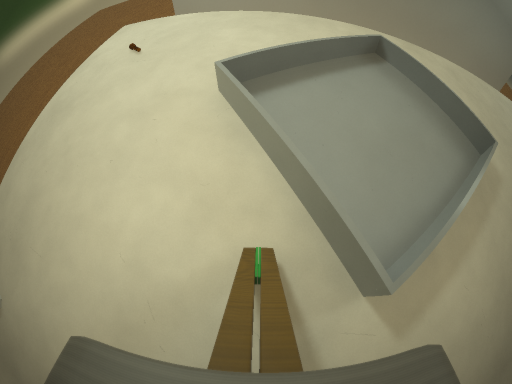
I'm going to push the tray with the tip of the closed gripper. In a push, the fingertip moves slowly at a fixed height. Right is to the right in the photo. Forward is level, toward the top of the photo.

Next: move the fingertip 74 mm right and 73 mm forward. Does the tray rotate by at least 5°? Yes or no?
No

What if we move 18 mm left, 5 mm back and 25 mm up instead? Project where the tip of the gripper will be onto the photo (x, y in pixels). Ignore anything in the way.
(215, 250)

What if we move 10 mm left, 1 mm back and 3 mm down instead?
(239, 254)

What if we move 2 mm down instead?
(257, 251)
